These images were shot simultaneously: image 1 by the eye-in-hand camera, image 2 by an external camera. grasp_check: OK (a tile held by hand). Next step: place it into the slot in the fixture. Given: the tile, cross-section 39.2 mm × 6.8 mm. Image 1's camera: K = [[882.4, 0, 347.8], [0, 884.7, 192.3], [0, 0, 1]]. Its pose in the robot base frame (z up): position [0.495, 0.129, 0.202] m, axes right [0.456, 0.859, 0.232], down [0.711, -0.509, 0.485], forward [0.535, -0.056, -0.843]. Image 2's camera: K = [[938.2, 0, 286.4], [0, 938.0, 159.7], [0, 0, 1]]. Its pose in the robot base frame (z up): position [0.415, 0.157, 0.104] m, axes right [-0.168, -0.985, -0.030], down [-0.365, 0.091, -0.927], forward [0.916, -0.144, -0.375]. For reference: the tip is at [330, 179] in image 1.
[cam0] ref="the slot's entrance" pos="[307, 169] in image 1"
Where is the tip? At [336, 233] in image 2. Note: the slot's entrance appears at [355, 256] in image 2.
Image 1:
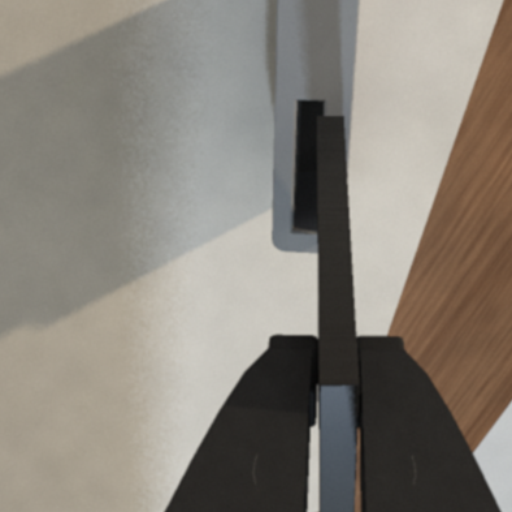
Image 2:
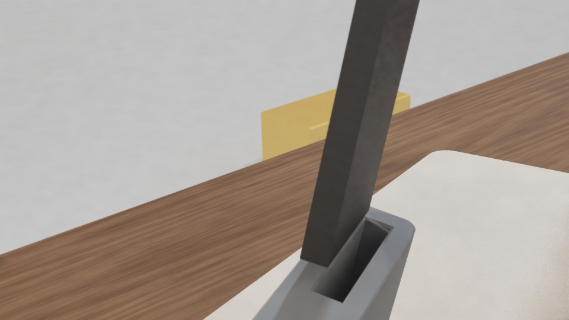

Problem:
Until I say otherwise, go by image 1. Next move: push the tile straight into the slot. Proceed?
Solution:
Not yet. Swing the tile's back end 2° to the left and 6° nearer to the camera, pivoting on its tip. Twist it 2° clockwise, as seen from its back end. Move the tile 6.1 mm to the left and 0.8 mm nearer to the camera. Then guide it straight in.
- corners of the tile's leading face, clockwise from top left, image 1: [317, 115], [344, 115], [341, 238], [317, 238]
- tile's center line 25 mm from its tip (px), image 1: [331, 238]
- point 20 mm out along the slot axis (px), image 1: [304, 206]
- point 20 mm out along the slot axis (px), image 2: [374, 185]
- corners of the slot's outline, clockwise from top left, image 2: [366, 217], [391, 227], [342, 301], [313, 289]
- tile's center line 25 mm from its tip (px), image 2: [358, 138]
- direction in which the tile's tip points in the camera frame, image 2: [-0.19, 0.92, 0.35]
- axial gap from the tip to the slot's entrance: 3.7 mm
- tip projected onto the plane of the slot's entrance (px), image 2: [333, 246]
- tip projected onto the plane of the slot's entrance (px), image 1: [330, 173]
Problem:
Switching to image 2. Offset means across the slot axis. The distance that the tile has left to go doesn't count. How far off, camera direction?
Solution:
2.0 mm too far from the camera.
